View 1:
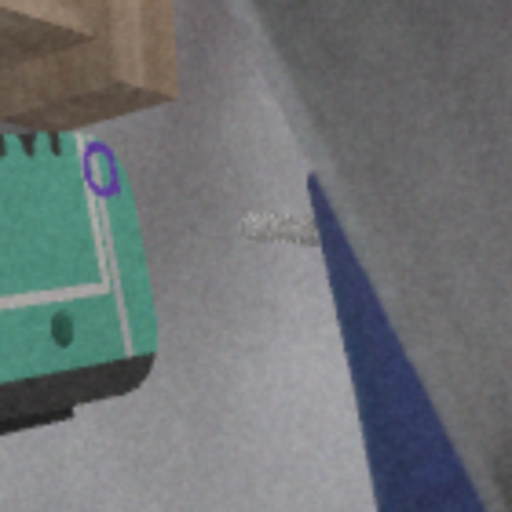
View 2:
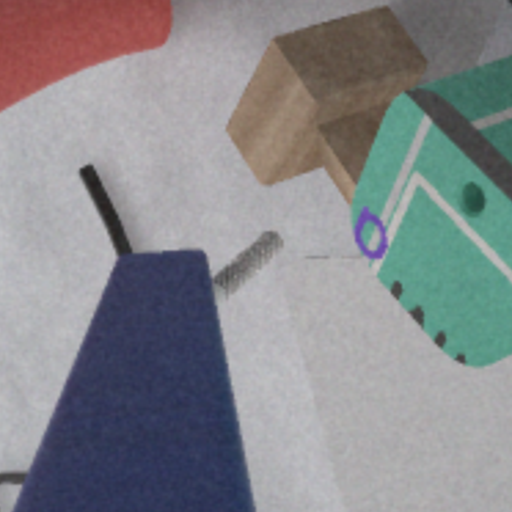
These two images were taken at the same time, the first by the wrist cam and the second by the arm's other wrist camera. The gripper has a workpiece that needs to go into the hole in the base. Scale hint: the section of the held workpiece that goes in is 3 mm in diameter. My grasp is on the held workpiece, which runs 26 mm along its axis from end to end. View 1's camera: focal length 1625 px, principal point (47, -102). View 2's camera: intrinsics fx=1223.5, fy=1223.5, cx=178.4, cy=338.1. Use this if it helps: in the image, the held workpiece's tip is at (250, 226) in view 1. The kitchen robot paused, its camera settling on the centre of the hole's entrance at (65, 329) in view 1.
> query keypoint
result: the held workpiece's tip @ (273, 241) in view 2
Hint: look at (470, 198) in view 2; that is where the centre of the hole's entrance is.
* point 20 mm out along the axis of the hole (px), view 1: (211, 302)
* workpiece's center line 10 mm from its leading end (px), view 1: (305, 230)
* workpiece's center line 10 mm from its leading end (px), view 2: (230, 279)
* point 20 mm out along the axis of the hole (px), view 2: (337, 252)
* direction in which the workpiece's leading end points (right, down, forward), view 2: [0.52, -0.47, 0.72]
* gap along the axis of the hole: 20 mm
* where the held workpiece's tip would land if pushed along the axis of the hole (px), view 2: (404, 191)
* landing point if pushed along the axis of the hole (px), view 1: (105, 258)

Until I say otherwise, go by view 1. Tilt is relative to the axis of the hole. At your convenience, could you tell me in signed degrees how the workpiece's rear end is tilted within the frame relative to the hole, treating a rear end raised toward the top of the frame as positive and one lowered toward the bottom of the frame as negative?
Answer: -10°

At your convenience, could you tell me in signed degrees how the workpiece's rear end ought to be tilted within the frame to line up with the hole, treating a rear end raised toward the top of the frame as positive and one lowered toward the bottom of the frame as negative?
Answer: +10°

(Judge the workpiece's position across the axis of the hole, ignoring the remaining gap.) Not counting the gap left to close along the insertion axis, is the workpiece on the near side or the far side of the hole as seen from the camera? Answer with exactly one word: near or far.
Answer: far

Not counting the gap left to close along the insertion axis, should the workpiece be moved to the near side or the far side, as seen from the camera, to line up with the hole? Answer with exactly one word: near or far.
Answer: near

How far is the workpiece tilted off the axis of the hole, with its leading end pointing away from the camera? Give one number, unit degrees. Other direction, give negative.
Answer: 23

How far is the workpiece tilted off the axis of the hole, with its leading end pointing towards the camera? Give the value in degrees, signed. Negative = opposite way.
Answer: -23
